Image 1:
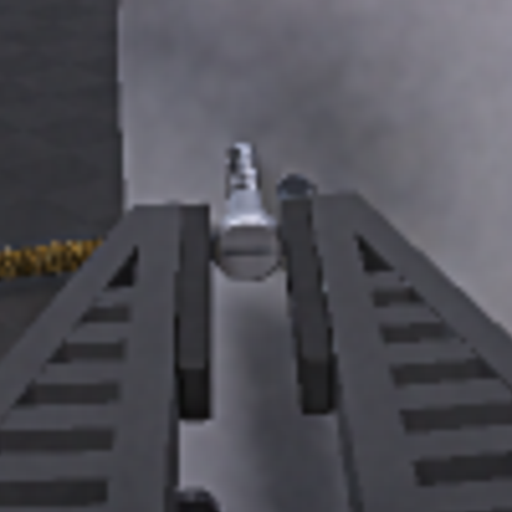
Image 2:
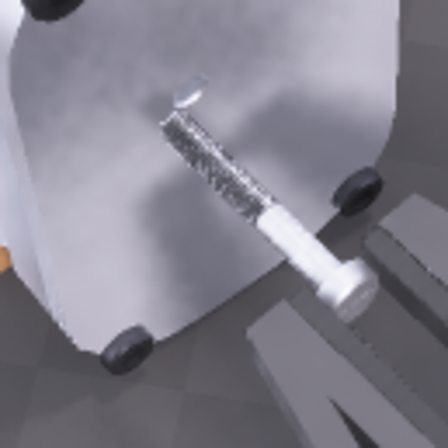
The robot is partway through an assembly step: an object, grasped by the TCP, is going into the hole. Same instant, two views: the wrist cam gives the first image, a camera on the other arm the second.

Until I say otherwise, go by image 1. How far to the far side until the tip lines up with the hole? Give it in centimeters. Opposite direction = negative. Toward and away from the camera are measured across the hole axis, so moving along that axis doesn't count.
0.50
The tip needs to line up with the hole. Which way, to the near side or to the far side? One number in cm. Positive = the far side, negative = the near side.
0.50
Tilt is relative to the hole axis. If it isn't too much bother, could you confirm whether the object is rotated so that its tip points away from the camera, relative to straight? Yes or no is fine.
Yes
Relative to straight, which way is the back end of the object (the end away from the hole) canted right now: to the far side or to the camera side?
Camera side
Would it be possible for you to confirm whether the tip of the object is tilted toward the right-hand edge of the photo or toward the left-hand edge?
It is tilted toward the left-hand edge.
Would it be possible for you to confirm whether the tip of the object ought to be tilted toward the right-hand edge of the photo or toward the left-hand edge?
It ought to be tilted toward the right-hand edge.
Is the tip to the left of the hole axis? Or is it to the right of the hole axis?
Left
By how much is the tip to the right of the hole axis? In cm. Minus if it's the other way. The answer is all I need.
-0.53
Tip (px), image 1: (242, 156)
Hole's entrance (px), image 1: (295, 191)
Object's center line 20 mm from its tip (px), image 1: (247, 236)
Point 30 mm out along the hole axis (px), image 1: (291, 332)
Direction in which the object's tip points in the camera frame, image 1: [0.00, -0.19, 0.98]
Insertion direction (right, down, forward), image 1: [0.06, -0.23, 0.97]
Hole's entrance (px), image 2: (190, 91)
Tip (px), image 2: (172, 123)
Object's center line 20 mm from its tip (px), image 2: (328, 275)
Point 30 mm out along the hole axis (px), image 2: (403, 330)
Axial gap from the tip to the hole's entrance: 0.46 cm
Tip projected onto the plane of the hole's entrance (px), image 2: (140, 87)
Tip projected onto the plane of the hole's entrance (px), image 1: (244, 139)
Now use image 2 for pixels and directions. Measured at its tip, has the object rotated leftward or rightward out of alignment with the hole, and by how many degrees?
Leftward, 4°
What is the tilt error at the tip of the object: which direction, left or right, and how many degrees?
Left, 4°
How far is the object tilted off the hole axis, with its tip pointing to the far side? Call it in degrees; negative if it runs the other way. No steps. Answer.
1
